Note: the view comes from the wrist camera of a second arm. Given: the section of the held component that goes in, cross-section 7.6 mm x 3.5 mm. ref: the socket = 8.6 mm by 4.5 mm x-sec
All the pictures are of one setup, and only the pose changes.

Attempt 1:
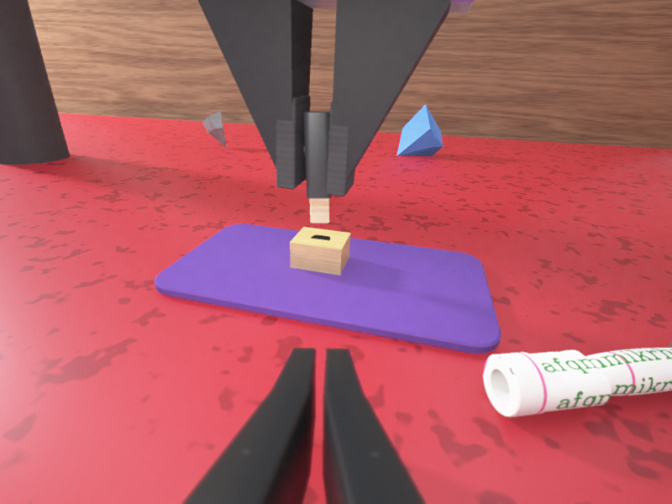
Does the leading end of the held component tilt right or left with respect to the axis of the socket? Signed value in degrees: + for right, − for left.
2
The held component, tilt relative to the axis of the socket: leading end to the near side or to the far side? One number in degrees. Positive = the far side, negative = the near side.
-2
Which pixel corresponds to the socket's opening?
(321, 237)
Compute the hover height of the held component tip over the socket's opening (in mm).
8

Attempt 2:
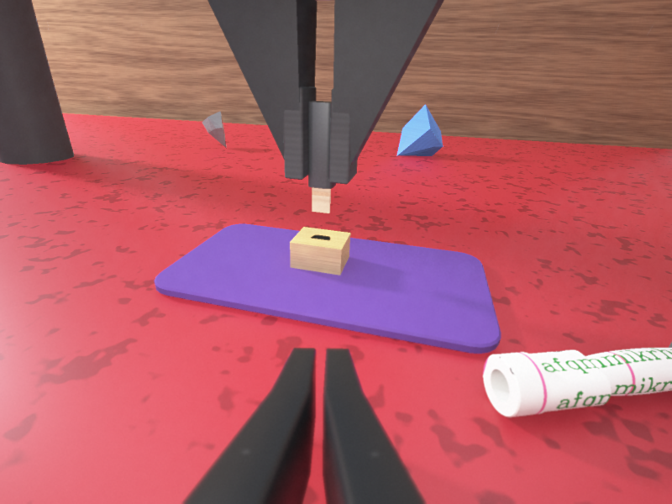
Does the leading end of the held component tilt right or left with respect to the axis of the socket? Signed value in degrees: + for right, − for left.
0
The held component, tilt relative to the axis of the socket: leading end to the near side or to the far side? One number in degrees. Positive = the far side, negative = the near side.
0
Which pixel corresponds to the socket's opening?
(321, 237)
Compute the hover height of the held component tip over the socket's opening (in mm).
12

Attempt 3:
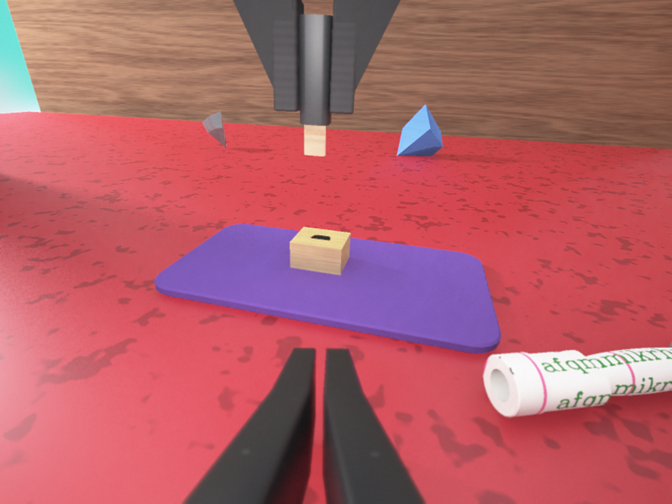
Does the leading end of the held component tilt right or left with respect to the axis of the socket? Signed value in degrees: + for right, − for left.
0
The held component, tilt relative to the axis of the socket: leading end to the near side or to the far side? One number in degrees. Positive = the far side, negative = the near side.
4
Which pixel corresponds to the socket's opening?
(321, 237)
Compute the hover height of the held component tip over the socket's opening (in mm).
36
